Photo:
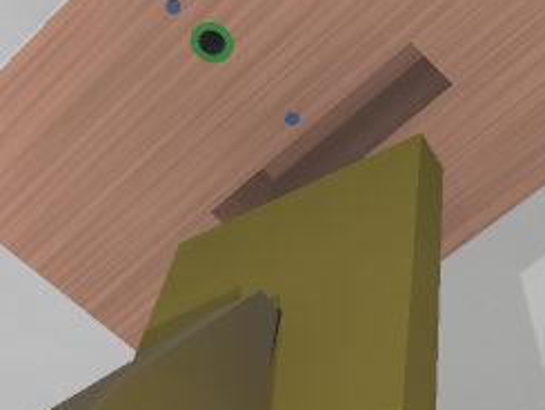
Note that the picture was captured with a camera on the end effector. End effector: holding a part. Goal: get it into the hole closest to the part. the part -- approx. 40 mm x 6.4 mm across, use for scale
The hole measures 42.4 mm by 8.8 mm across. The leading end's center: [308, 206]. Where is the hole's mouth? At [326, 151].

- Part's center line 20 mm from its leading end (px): [288, 290]
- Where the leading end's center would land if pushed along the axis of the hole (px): [317, 172]
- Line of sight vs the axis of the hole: 29 degrees
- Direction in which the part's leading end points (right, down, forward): [0.03, -0.51, 0.86]
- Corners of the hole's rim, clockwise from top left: [210, 212], [411, 41], [452, 84], [251, 248]
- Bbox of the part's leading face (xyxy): [179, 131, 443, 274]
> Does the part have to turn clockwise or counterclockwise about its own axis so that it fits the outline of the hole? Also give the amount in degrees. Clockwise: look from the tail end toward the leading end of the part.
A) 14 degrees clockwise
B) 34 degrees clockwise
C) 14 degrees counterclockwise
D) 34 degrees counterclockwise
C
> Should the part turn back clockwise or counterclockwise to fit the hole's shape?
counterclockwise
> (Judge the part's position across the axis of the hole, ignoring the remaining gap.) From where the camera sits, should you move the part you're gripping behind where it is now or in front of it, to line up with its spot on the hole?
In front
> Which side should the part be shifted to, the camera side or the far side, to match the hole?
The camera side, 4.0 mm.
